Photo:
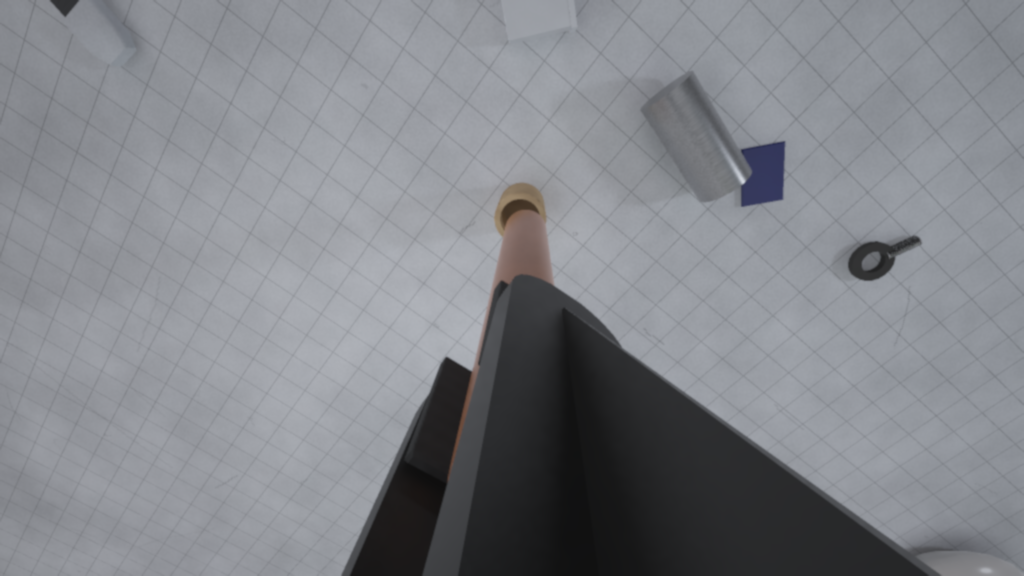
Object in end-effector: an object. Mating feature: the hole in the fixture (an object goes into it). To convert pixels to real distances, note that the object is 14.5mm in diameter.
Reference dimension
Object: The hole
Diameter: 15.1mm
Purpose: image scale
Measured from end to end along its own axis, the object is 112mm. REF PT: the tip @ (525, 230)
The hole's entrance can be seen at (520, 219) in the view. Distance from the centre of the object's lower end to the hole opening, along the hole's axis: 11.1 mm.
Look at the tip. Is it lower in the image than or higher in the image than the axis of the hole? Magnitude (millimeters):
1.5 mm lower
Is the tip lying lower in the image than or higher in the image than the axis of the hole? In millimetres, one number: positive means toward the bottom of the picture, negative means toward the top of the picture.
1.5
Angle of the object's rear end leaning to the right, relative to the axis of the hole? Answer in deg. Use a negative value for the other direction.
0
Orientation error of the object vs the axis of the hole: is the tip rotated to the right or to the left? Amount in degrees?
0 degrees
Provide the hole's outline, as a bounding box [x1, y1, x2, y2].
[500, 198, 540, 238]
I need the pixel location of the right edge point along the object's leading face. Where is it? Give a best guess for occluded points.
(546, 230)
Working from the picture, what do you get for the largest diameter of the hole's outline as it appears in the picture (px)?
40
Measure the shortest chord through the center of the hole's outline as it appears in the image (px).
40
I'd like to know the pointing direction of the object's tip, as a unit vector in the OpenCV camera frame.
[0.04, -0.37, 0.93]
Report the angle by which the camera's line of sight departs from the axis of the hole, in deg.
12
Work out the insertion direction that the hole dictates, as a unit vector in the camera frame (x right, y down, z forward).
[0.04, -0.37, 0.93]
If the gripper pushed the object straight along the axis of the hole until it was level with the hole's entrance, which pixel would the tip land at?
(526, 223)
